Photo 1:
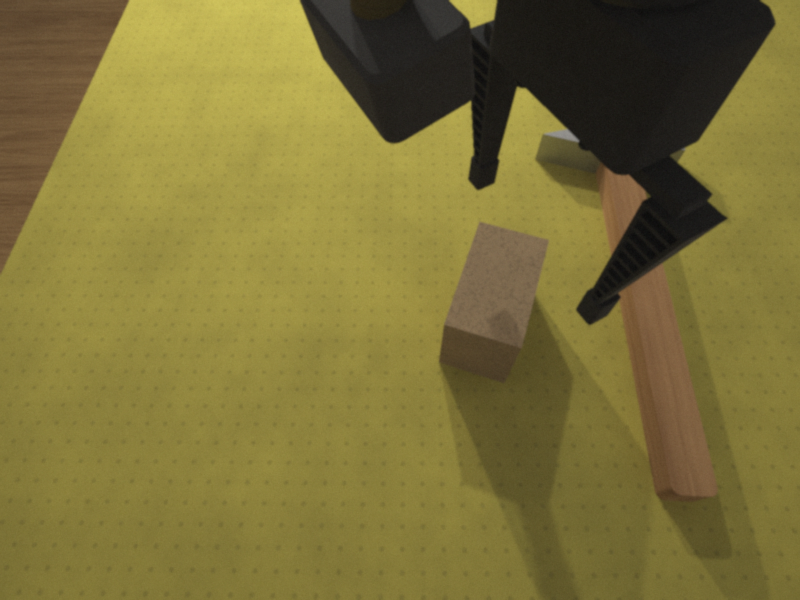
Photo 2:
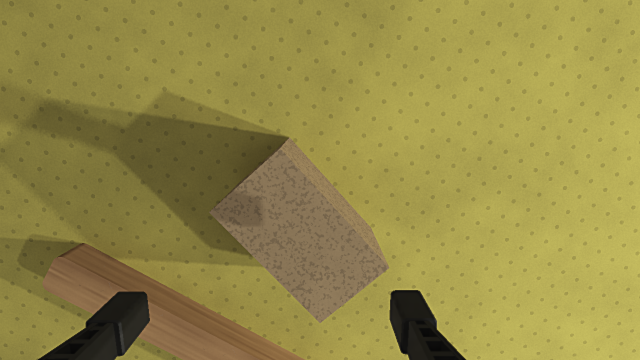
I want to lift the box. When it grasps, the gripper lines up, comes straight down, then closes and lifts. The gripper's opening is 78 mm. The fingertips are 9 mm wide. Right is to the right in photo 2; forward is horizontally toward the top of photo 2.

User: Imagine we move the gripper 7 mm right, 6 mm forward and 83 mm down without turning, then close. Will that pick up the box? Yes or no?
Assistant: Yes

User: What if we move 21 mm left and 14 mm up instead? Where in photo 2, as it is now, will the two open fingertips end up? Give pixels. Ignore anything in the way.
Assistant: (50, 335) and (326, 334)

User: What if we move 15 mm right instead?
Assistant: (195, 306) and (435, 305)

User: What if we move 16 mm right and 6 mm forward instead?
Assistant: (197, 288) and (440, 287)

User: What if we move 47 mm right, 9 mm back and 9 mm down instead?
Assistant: (297, 313) and (514, 312)

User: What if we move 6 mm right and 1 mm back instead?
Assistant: (168, 310) and (407, 309)

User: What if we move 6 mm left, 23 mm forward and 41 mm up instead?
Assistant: (5, 317) and (406, 314)
